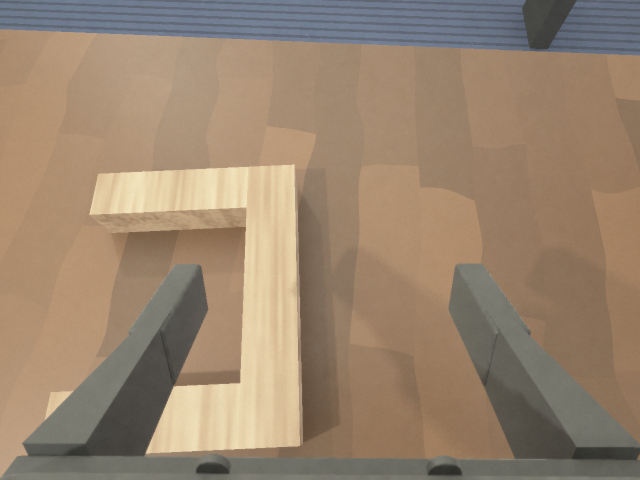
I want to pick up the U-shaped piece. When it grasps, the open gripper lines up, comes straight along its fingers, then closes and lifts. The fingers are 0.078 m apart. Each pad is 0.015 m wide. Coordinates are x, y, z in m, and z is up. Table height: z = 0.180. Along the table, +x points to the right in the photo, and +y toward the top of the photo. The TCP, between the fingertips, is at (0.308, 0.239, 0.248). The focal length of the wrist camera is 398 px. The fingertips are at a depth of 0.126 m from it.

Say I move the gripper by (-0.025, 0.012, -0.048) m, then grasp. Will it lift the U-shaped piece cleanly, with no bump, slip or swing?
Yes

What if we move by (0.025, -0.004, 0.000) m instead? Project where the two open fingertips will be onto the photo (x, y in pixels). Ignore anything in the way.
(282, 301) and (533, 301)

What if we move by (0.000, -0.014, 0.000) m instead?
(200, 332) and (457, 332)

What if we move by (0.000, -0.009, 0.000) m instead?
(201, 317) and (455, 317)

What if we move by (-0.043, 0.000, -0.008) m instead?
(85, 296) and (314, 295)
